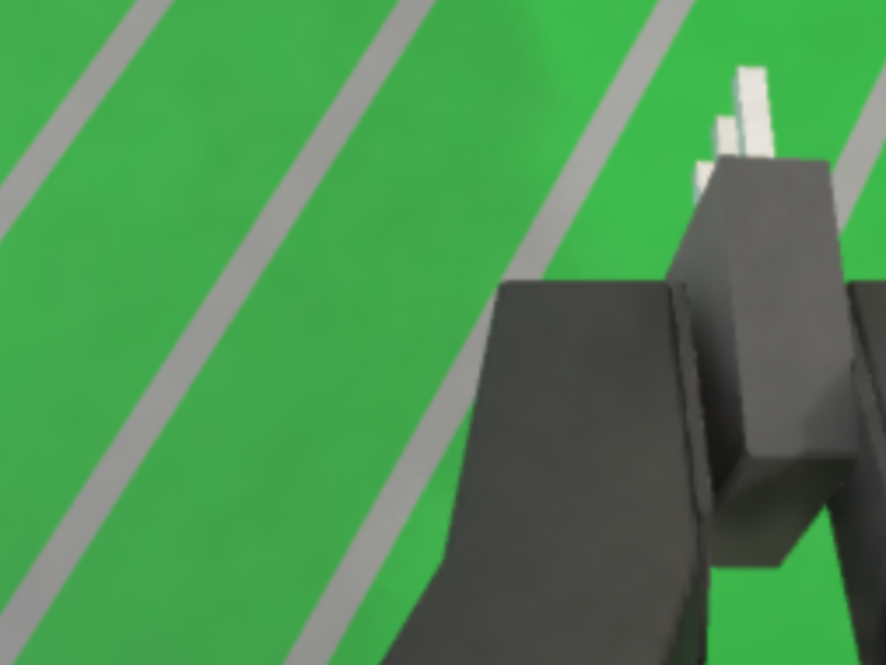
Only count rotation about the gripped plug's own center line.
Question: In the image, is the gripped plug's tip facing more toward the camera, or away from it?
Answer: Away

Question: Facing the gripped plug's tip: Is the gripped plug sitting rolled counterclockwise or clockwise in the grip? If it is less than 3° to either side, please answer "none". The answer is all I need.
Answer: Counterclockwise
